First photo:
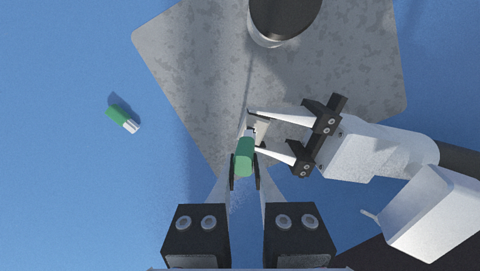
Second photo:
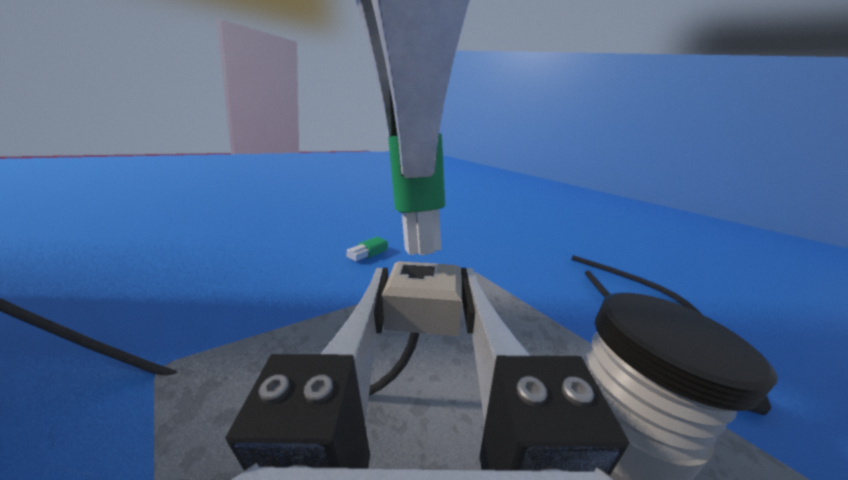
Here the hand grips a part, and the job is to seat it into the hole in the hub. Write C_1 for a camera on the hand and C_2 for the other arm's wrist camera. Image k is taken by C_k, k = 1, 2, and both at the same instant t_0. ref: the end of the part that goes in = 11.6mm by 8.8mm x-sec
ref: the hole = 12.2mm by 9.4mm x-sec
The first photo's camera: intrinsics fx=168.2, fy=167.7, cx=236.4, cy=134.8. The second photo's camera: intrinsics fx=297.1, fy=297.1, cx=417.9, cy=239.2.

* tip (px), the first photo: (249, 135)
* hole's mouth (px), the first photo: (249, 133)
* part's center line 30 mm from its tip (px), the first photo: (244, 158)
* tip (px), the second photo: (422, 249)
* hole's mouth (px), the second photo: (418, 270)
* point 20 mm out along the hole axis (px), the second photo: (417, 219)
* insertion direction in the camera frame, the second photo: [0.00, 0.91, 0.41]
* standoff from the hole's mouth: 8.0 mm
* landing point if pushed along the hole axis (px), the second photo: (422, 269)
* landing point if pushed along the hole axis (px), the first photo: (248, 131)
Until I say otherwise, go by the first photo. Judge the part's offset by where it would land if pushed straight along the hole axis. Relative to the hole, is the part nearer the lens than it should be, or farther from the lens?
Nearer
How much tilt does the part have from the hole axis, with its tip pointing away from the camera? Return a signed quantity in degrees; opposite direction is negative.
-1
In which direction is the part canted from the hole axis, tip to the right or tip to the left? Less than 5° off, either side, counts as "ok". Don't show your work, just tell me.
right
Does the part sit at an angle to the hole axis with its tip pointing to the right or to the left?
right
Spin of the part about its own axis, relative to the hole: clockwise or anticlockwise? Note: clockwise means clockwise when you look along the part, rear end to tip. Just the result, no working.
anticlockwise
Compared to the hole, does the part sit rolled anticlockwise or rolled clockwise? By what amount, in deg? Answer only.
anticlockwise, 23°
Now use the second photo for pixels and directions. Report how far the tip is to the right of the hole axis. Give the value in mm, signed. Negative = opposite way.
1.8
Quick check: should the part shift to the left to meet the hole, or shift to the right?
It should shift to the left.
